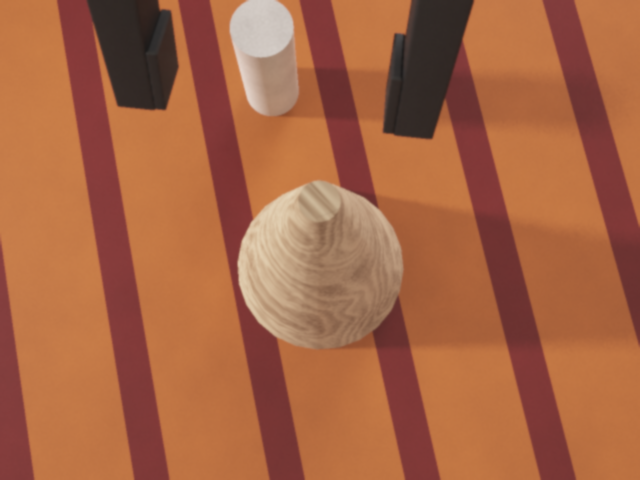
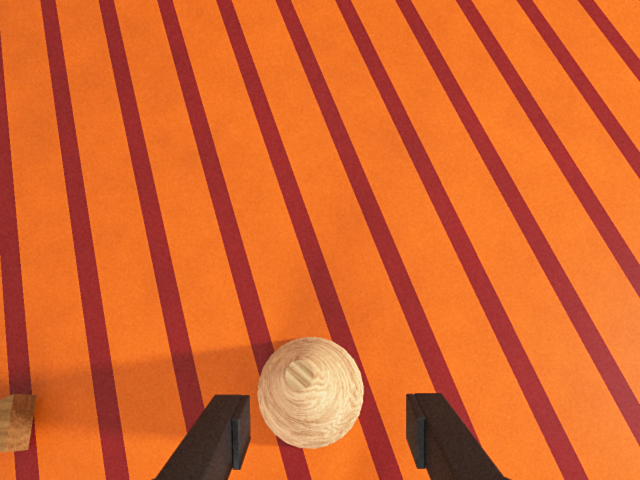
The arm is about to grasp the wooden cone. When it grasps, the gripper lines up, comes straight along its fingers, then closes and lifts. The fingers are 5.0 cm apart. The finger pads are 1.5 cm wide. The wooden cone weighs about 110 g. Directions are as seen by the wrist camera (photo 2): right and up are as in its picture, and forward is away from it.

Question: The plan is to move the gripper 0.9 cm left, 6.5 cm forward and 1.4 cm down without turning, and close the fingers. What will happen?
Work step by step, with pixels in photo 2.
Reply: Open fingertips: (253, 391) and (360, 391)
Their height above the table: 8.8 cm
Way in: clear.
The fingers overlap it by 2.3 cm from their tips.
Width at the pads: 2.5 cm
Once gripped, the pads press on it about 15° from head-on.
Weight: about 110 g
Center of mass: (308, 387)
The pads can hold that.
Answer: It's held firmly, and lifts cleanly.

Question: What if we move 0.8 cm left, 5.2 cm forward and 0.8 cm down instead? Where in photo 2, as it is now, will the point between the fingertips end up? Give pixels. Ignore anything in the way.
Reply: (307, 387)

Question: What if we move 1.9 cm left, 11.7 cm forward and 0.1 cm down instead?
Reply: (292, 338)

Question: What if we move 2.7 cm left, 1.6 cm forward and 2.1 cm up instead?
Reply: (252, 338)

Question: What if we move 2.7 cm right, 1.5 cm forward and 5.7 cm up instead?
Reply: (403, 239)

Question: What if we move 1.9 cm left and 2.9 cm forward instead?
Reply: (278, 386)

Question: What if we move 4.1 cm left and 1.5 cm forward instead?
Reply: (210, 400)
